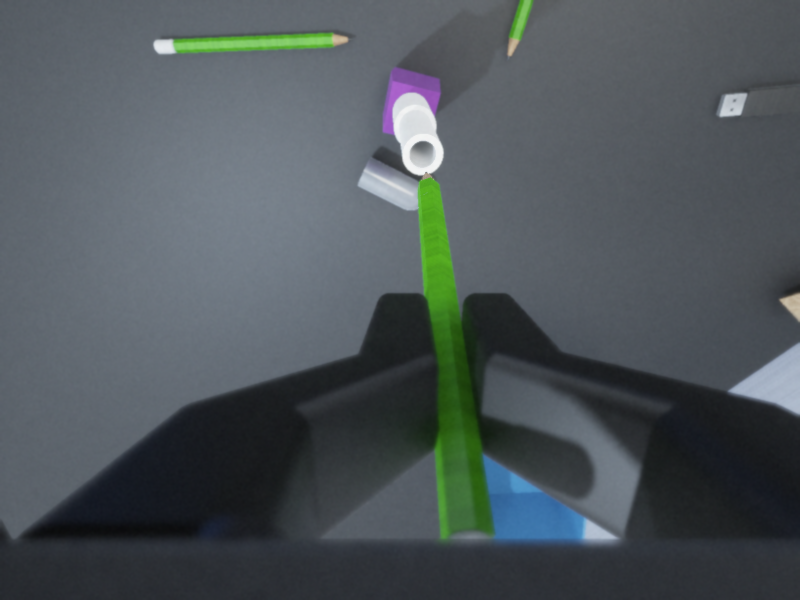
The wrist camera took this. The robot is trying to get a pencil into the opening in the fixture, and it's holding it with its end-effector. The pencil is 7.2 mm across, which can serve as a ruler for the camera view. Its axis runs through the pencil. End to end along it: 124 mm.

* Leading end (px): (426, 172)
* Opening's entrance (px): (422, 154)
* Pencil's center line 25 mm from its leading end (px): (430, 209)
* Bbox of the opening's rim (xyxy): [409, 140, 436, 168]
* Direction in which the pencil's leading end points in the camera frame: [0.00, -0.65, 0.76]
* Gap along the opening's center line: 20 mm
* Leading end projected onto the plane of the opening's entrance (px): (421, 154)
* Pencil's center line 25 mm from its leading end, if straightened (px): (434, 201)
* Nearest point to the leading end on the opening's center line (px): (427, 172)
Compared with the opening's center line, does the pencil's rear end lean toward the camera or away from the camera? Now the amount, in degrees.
5° away
